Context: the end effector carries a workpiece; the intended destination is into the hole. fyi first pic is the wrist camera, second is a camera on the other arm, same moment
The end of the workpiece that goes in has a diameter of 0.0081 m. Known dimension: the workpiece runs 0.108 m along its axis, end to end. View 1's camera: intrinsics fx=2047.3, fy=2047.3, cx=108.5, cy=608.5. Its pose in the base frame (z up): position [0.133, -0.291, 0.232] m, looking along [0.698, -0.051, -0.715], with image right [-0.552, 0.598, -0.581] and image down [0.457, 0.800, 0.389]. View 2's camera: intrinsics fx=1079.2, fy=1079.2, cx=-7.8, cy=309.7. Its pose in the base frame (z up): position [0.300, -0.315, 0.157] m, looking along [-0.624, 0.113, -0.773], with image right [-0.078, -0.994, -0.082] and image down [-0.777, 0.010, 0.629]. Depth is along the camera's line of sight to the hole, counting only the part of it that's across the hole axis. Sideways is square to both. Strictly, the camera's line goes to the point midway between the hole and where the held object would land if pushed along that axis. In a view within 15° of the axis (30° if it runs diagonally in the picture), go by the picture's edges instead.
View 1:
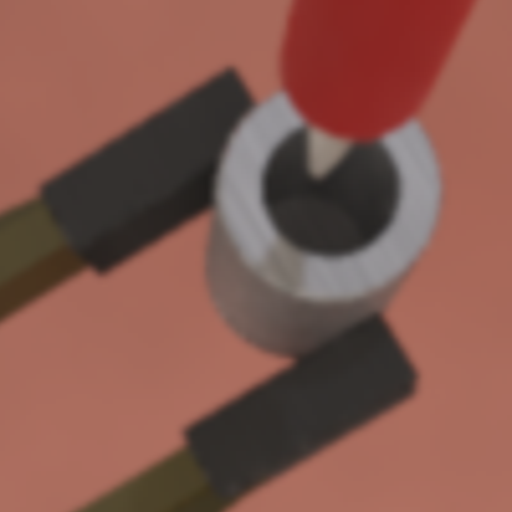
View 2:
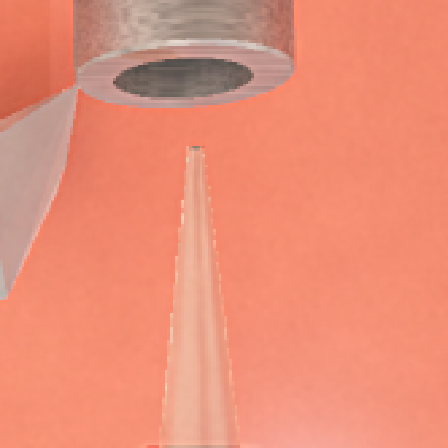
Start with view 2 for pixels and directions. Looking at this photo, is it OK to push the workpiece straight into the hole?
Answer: Yes. It's lined up and straight, so push it straight in.
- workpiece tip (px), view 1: (318, 168)
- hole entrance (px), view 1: (330, 188)
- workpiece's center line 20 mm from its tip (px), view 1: (341, 107)
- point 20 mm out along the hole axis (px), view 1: (353, 131)
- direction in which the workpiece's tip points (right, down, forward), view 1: [0.00, 0.06, 1.00]
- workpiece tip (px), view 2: (195, 147)
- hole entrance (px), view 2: (182, 79)
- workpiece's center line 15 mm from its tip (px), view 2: (197, 292)
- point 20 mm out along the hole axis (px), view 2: (185, 268)
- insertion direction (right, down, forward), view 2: [0.00, -1.00, 0.09]
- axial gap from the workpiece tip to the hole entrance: 7.7 mm
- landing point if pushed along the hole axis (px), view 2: (194, 74)
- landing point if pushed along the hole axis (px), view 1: (311, 189)
